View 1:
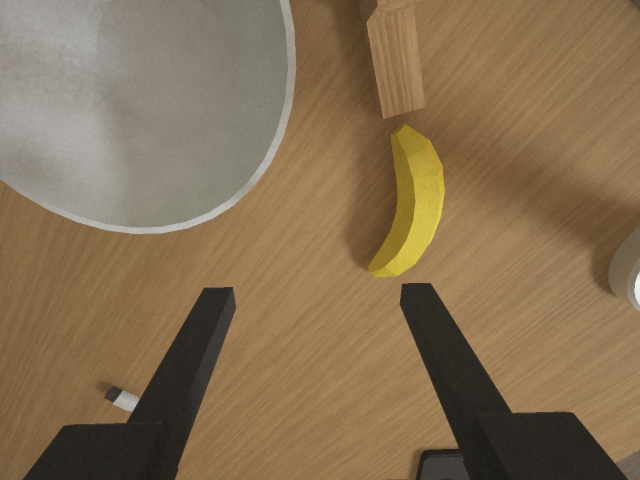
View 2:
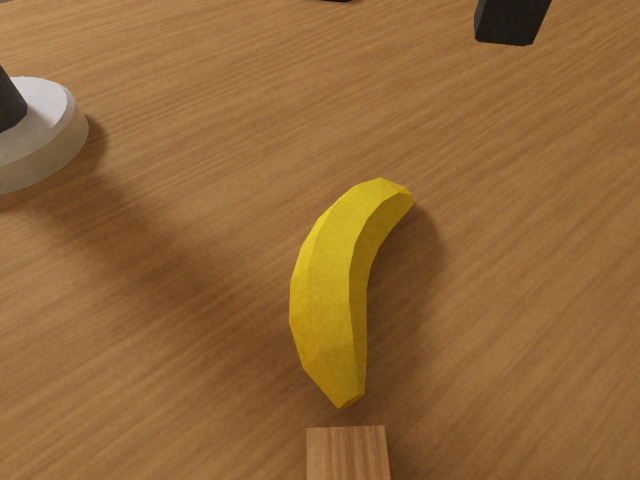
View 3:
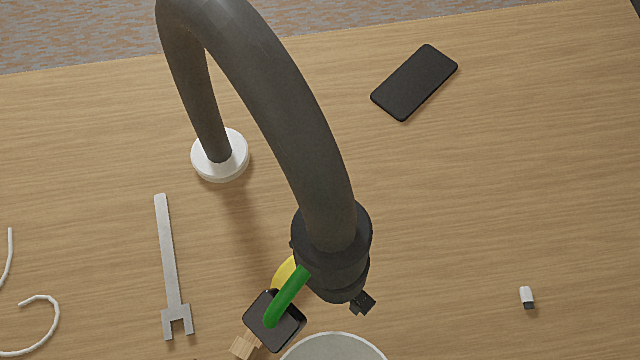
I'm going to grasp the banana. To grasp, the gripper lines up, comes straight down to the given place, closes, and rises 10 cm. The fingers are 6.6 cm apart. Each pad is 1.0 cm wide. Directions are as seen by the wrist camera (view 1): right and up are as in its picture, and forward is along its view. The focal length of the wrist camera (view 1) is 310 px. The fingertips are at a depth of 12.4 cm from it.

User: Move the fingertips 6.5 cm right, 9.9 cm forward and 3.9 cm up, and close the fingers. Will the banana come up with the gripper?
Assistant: Yes
